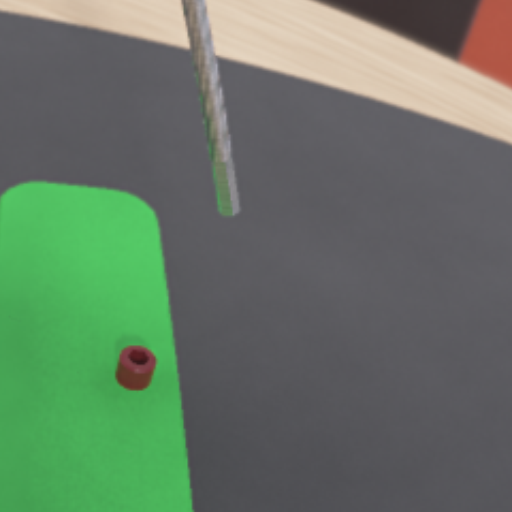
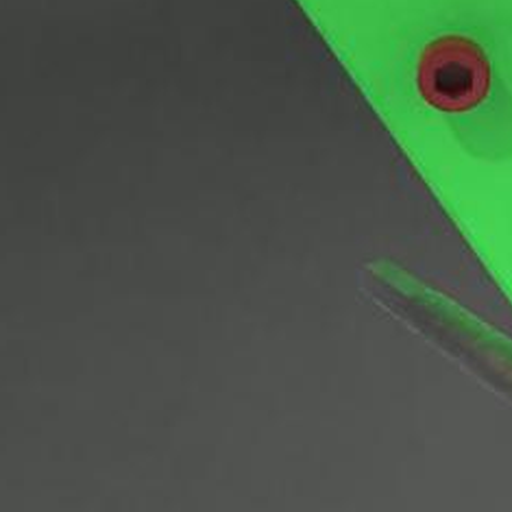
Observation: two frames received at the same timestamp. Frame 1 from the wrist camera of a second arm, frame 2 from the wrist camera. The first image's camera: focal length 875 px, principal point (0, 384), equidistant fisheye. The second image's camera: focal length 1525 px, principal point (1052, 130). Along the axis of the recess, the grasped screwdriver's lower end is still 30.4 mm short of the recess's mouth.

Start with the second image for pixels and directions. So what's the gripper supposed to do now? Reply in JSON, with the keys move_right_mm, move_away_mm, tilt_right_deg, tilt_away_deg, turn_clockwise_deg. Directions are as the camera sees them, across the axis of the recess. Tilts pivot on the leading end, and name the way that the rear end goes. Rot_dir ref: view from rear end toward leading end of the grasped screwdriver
{"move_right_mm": 5.1, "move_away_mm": -9.5, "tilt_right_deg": -21, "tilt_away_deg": 6, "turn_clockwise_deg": -19}
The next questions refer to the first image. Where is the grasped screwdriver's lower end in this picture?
(229, 212)
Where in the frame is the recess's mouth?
(138, 357)
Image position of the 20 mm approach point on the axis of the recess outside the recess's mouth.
(161, 272)
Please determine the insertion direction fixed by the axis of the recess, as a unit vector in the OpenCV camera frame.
[-0.08, 0.67, 0.74]
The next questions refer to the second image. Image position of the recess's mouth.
(453, 80)
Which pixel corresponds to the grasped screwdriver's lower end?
(378, 278)
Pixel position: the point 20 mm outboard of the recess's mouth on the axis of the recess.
(453, 135)
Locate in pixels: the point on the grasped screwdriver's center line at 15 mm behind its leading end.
(450, 328)
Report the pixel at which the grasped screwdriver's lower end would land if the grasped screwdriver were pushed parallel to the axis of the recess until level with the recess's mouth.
(392, 168)
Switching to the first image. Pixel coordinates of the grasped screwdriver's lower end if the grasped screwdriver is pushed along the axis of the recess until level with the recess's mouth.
(188, 343)
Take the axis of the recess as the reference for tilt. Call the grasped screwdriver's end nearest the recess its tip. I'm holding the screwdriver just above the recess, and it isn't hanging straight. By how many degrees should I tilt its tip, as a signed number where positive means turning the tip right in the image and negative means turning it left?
-21.9°
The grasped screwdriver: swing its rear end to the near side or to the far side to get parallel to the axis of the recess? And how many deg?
1.6° to the near side
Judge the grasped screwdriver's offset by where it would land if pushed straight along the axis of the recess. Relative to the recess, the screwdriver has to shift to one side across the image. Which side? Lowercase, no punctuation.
left
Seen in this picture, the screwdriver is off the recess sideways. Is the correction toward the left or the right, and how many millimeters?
Toward the left, 7.9 mm
